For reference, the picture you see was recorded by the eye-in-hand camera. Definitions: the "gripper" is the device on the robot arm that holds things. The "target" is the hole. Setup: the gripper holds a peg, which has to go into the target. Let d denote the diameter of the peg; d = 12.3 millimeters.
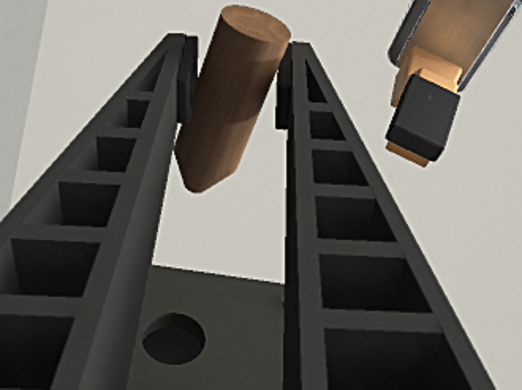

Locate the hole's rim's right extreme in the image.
(205, 342)
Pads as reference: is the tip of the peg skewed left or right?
left
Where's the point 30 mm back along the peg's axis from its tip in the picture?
(245, 51)
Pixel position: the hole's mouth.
(173, 338)
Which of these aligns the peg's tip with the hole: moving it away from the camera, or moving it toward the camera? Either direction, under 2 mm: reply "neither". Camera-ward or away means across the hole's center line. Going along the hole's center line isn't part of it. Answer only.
toward
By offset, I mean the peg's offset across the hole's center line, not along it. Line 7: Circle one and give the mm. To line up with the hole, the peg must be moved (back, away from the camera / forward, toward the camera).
Forward, toward the camera, 9.7 mm
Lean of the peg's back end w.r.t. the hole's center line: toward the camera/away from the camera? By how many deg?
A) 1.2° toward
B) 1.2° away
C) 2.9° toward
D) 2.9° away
D
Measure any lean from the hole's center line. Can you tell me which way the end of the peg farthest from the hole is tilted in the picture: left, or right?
Right
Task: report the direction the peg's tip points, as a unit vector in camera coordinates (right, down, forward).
[-0.36, 0.83, 0.43]
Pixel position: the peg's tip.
(194, 186)
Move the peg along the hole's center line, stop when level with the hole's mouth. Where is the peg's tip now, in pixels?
(172, 299)
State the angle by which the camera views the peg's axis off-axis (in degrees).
53.8°
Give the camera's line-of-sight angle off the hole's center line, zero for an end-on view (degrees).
39.2°
